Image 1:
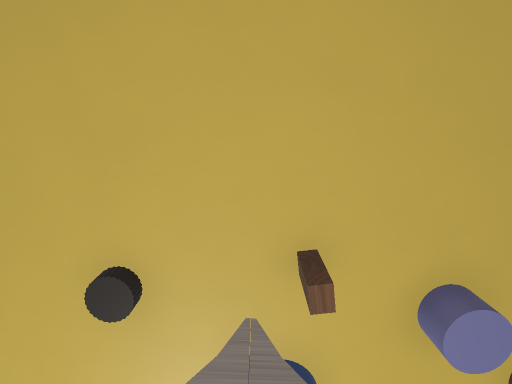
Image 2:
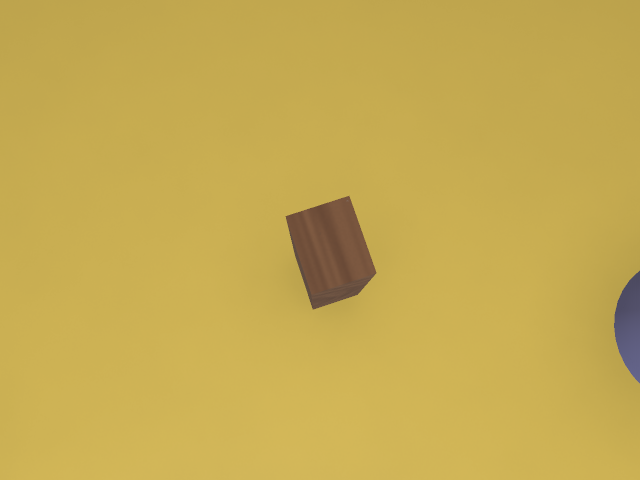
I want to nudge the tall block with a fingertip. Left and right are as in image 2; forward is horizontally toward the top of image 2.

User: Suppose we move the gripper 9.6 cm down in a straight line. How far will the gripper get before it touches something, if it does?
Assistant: All the way
